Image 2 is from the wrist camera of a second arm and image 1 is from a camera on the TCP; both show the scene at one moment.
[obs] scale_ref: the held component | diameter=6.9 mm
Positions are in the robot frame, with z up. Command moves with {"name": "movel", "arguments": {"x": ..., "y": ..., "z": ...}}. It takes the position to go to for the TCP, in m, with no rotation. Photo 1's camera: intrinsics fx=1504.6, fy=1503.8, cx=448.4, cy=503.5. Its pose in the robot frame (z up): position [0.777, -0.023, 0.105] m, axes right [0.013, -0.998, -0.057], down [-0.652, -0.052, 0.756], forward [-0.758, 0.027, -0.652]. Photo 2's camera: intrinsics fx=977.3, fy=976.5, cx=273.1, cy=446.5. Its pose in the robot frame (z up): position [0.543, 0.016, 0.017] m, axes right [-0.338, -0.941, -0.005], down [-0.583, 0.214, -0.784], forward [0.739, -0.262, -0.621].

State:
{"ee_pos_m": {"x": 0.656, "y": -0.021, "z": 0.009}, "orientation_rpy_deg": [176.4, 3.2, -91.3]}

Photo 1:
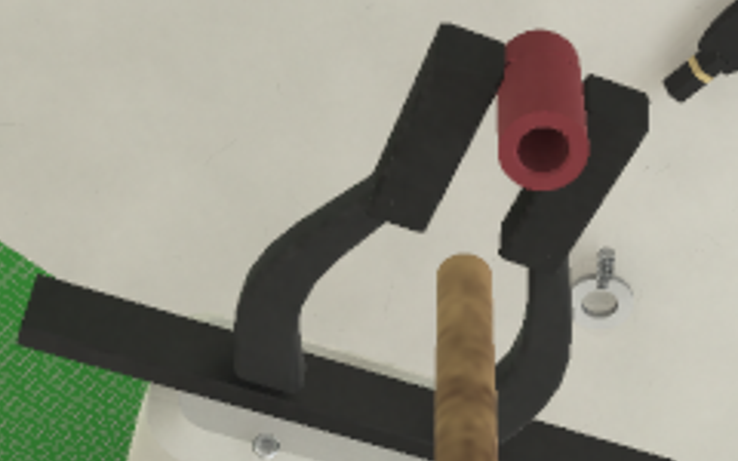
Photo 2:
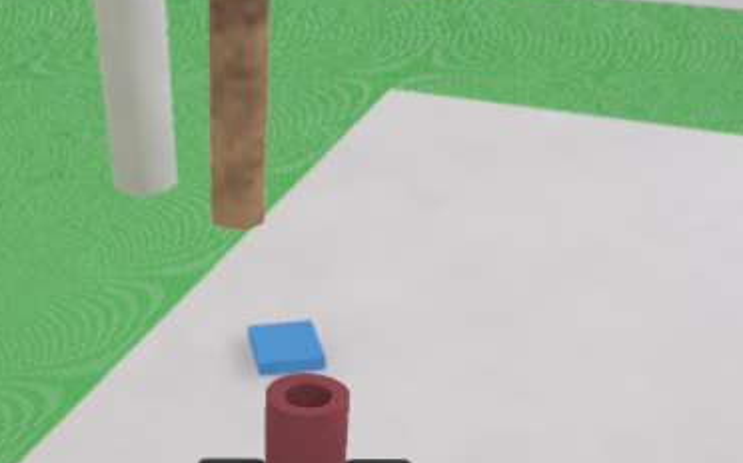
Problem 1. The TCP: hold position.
{"name": "movel", "arguments": {"x": 0.656, "y": -0.021, "z": 0.009}}
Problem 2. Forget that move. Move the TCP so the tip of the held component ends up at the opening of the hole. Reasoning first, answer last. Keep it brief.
Now at {"x": 0.656, "y": -0.021, "z": 0.009}
Move by {"x": -0.002, "y": -0.009, "z": -0.029}
x: 0.656 - 0.002 = 0.654
y: -0.021 - 0.009 = -0.030
z: 0.009 - 0.029 = -0.020
Answer: {"name": "movel", "arguments": {"x": 0.654, "y": -0.030, "z": -0.020}}
